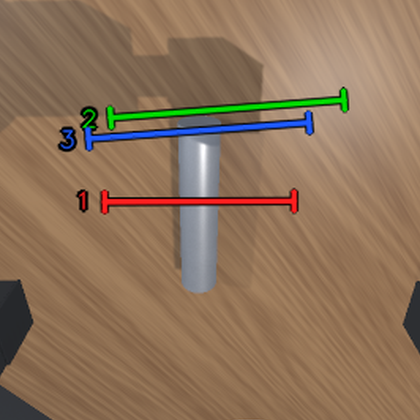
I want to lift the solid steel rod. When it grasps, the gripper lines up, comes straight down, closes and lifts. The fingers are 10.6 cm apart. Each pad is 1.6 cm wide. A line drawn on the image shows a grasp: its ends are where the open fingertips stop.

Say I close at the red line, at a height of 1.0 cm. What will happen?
It's held firmly, and lifts cleanly.
